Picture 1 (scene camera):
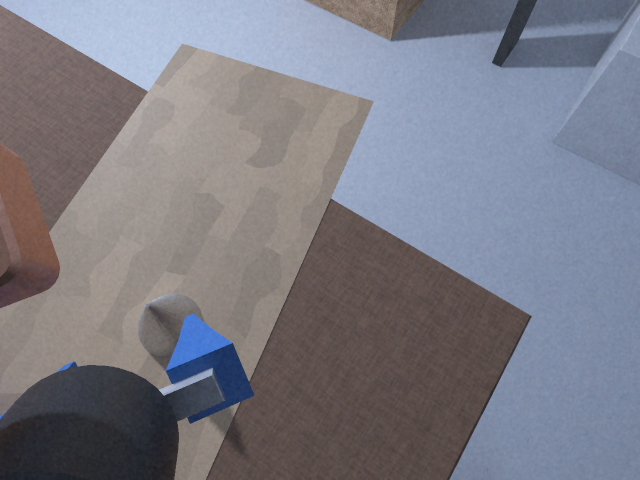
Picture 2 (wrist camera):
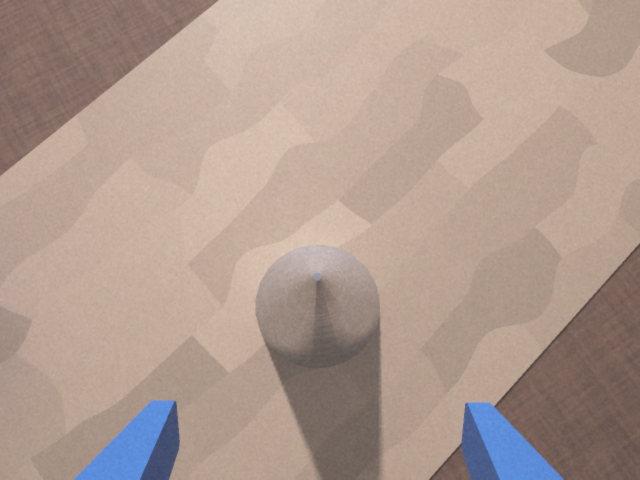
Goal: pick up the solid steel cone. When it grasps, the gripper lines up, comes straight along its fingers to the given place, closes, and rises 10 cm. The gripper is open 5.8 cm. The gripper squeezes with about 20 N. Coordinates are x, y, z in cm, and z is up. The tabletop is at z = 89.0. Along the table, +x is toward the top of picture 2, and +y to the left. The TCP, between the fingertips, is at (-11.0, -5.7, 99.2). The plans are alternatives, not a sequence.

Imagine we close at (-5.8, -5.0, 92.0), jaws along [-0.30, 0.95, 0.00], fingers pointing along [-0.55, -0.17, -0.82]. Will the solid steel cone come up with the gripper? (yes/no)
no

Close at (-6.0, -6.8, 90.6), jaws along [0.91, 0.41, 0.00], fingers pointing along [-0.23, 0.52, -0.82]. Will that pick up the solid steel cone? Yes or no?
No

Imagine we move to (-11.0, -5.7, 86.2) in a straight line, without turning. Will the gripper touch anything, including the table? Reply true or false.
true
